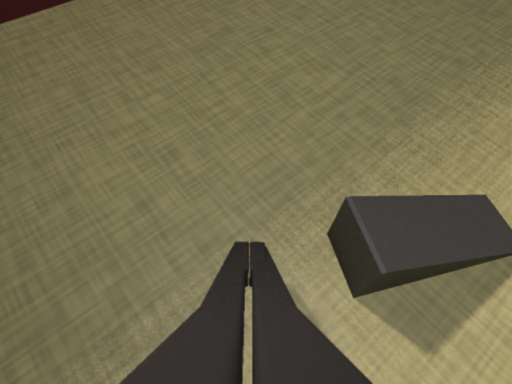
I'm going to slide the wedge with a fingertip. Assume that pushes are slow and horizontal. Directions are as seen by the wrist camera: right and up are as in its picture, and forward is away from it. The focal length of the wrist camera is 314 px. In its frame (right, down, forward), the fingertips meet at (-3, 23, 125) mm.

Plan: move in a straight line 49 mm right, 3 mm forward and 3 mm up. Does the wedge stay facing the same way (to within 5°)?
Yes
